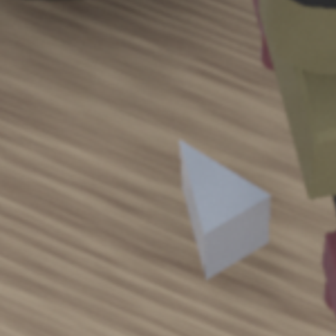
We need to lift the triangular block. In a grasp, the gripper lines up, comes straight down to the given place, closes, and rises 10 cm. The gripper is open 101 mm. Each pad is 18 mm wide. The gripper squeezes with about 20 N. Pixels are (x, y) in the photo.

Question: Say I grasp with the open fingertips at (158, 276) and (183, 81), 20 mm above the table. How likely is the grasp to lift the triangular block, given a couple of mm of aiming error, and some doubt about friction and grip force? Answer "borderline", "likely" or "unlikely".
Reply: borderline
